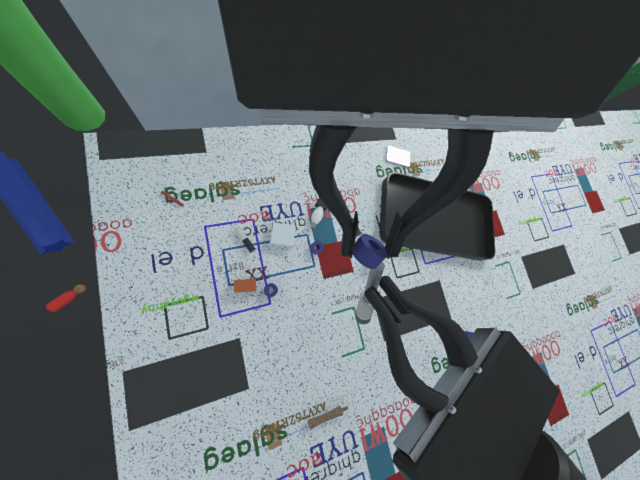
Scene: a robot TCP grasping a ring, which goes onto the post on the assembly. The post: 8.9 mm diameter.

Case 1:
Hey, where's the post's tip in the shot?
x=378, y=265
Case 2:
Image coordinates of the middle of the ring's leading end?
x=363, y=257
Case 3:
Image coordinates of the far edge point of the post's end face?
x=379, y=260
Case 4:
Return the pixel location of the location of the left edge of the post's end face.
x=371, y=263
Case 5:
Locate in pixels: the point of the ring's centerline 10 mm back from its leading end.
x=373, y=246
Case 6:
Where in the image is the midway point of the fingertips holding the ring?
x=368, y=253
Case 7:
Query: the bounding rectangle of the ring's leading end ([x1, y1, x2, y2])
[350, 245, 376, 269]
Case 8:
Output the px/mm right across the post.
1.5
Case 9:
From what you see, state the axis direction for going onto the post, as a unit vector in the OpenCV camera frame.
[0.01, 0.65, 0.76]
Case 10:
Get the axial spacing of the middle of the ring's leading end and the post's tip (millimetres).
8.3 mm
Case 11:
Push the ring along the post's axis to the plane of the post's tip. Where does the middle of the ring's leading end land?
x=362, y=264
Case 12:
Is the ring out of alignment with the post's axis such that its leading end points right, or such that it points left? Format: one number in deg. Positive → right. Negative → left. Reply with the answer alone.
-25.2
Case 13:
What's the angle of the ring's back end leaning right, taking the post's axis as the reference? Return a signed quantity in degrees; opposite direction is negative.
25.2
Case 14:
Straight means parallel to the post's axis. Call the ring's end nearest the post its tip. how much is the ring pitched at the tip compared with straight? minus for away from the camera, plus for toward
+25.0°
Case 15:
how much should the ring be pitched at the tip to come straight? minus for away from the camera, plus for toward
-25.0°
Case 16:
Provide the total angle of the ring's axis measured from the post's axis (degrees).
34.9 degrees
